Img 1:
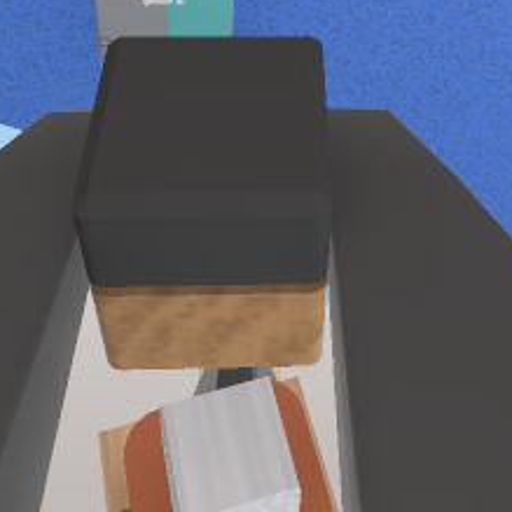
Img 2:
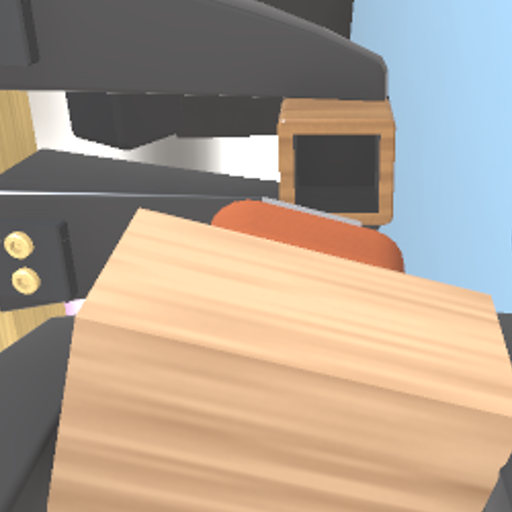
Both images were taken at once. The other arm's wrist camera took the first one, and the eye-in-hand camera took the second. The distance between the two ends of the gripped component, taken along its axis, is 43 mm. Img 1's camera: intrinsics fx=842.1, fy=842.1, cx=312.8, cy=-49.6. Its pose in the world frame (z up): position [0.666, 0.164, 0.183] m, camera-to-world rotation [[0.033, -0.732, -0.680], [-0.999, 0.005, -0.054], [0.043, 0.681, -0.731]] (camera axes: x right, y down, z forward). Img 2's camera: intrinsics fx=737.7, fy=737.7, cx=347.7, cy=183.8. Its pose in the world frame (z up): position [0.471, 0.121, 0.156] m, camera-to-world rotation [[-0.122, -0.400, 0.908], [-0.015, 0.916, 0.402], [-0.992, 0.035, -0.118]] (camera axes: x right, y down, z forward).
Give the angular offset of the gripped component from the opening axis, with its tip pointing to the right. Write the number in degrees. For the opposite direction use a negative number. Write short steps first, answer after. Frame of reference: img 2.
Tip at (300, 249)
30 mm back along its center line: (279, 401)
If it were straight, that would be at (289, 395)
The difference has a component of 9.6 px to the left
At about 10.08 px/mm, that's 9.6 / 10.08 = 1.0 mm
Its back end leans asin(1.0 / 30) = 2° that way, so its tip points to the right
Answer: 2

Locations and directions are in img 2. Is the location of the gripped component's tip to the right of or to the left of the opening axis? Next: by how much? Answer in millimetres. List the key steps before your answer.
Tip at (300, 249), opening at (336, 174)
Gap along the axis ≈ 26.3 mm
Pushed straight in, it lands at (306, 174)
Its miss has a component of 30.6 px to the left
Scale that way ≈ 5.91 px/mm
Offset = 30.6 / 5.91 = 5.2 mm
Answer: Left, 5.2 mm

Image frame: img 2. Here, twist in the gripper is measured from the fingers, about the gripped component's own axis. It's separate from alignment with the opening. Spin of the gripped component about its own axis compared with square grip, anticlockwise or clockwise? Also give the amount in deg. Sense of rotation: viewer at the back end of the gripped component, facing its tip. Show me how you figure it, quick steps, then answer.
Across its tip, its midline runs from (254, 237) to (345, 260)
Square in the fingers, that would run from (253, 248) to (347, 249)
So it's rolled about 15° clockwise
Answer: Clockwise, 15°

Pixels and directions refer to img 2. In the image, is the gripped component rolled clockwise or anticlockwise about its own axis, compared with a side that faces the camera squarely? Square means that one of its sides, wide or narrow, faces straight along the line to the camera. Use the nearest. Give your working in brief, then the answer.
Across its tip, its midline runs from (254, 237) to (345, 260)
Square to the camera, that would run from (253, 243) to (346, 255)
So it's rolled about 7° clockwise
Answer: Clockwise

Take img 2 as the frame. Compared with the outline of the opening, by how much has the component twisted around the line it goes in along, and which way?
Clockwise, 15°.

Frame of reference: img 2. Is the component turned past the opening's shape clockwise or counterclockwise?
clockwise

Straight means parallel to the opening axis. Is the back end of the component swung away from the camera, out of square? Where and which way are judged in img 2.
Yes

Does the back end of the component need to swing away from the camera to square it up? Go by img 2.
No

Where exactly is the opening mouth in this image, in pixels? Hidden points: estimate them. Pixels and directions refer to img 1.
(220, 271)

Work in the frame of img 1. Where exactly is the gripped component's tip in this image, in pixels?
(227, 444)

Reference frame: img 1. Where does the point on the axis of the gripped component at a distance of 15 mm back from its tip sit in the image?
(228, 502)

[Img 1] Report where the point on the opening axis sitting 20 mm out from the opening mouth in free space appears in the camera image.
(227, 371)

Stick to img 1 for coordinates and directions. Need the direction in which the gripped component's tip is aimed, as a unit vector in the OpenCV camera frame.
[0.05, -0.82, -0.58]

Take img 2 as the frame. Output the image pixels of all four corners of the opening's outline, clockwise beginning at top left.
(292, 134), (380, 134), (378, 212), (295, 213)

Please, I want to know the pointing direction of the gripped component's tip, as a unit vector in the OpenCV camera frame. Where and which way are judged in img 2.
[0.01, -0.43, 0.90]

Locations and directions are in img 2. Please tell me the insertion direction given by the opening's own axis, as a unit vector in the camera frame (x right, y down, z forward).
[-0.02, -0.40, 0.92]

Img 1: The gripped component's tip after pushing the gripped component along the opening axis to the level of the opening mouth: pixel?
(218, 321)
